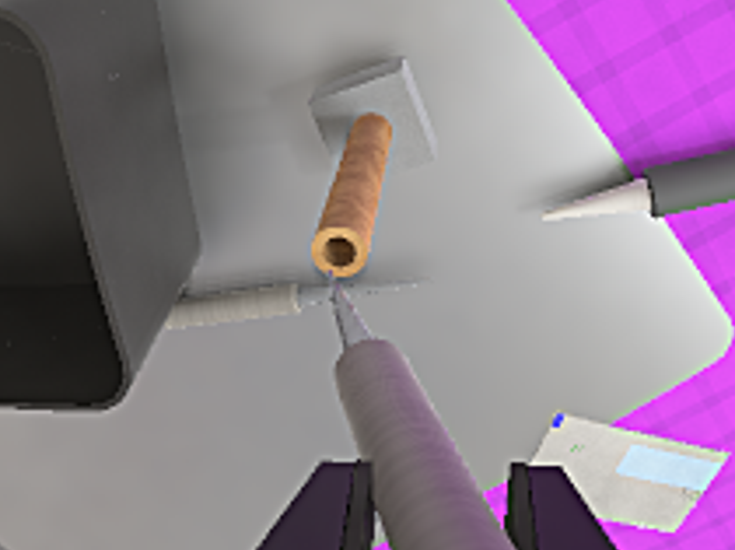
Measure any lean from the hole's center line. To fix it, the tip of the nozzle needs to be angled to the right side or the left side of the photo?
It needs to be angled to the right side.
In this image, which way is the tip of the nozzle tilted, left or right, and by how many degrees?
Left, 11 degrees
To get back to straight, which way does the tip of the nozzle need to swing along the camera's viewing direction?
Toward the camera
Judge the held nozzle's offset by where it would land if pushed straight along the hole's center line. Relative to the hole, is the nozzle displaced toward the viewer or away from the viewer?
Toward the viewer
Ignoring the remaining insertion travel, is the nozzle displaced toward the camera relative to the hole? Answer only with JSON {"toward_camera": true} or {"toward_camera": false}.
{"toward_camera": true}
